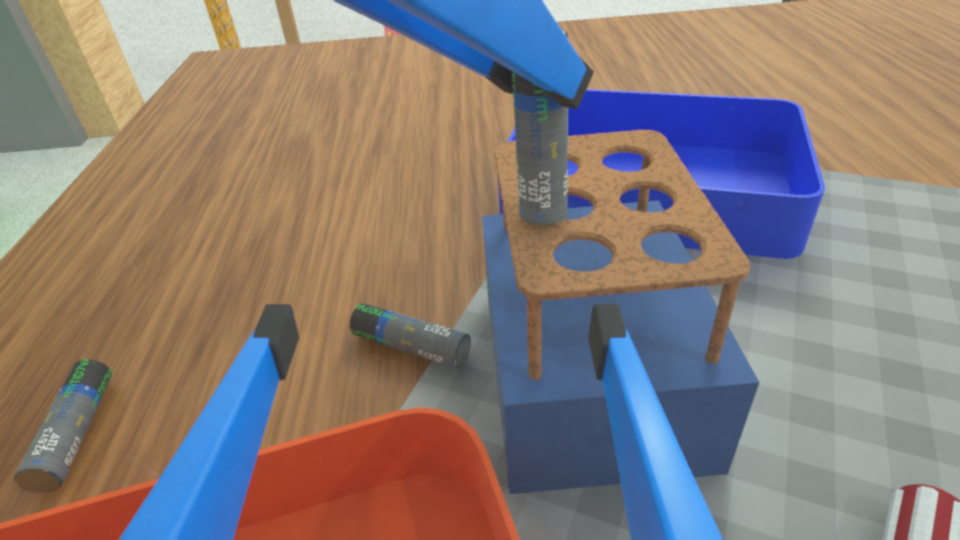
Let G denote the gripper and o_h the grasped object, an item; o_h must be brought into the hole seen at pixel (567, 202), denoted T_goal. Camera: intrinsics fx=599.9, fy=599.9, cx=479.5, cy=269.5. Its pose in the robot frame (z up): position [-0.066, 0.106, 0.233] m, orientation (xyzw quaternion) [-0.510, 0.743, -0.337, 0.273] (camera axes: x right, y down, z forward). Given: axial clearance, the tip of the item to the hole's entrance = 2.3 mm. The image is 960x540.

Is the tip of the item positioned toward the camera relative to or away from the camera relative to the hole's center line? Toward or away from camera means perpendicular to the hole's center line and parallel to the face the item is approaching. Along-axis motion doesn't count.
Toward
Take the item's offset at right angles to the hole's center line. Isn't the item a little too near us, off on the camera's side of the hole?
Yes
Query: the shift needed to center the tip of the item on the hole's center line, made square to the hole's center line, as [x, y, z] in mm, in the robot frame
[6.1, -13.0, 0.0]
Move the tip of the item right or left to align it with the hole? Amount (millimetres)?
Right, 9 mm
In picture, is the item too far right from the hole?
No
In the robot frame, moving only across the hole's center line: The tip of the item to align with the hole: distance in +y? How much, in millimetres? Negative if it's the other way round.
-13
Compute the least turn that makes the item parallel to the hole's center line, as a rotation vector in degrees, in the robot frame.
[0, -4, 0]
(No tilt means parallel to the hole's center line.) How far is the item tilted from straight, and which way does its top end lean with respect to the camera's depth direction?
4 degrees, top end away from the camera
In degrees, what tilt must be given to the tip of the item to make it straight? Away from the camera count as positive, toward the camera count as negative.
+4°
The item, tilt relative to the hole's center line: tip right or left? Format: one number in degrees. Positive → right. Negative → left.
2
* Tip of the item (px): (543, 213)
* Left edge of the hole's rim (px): (540, 202)
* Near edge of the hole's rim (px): (567, 217)
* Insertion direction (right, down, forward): [0.06, 0.78, 0.62]
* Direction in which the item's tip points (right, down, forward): [0.08, 0.82, 0.56]
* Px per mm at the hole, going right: 2.6
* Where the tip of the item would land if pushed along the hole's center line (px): (543, 218)
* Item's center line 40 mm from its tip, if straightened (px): (543, 114)
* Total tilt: 4°
